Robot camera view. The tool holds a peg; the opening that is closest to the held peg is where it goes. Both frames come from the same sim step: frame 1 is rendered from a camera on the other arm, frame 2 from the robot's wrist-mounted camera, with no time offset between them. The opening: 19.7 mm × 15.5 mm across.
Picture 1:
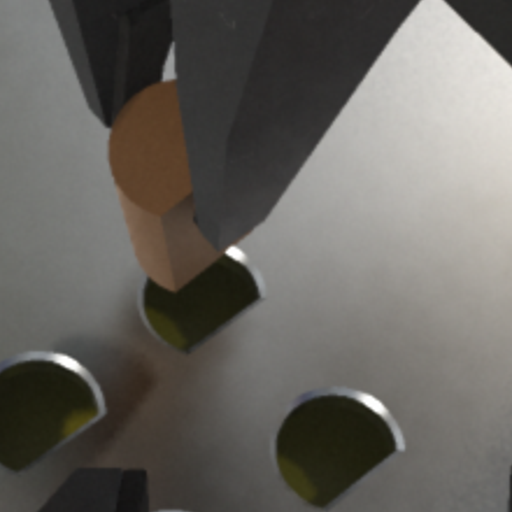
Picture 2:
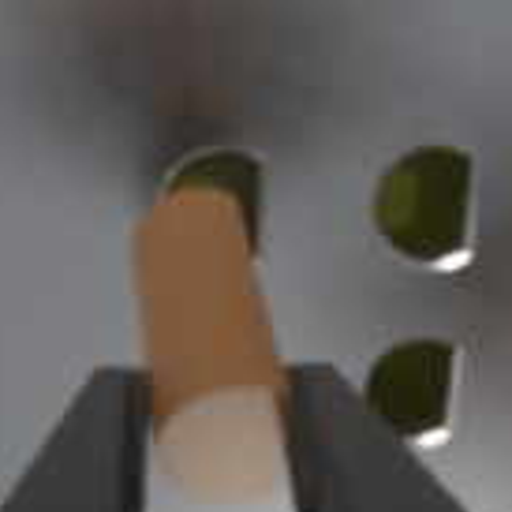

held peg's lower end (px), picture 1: (193, 235)
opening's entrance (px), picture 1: (202, 297)
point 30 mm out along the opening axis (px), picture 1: (217, 207)
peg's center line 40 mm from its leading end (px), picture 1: (181, 149)
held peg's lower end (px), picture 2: (196, 244)
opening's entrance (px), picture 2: (224, 211)
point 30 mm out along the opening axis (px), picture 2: (234, 294)
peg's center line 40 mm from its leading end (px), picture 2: (237, 444)
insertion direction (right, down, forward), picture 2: [0.07, -0.42, 0.91]
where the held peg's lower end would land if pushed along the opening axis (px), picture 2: (194, 209)
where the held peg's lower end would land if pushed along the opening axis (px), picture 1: (187, 275)

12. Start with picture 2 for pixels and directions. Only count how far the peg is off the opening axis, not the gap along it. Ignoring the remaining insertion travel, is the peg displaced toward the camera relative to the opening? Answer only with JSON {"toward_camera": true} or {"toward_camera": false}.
{"toward_camera": true}

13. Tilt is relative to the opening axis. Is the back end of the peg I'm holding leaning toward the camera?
No.

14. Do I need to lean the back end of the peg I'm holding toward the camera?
Yes.
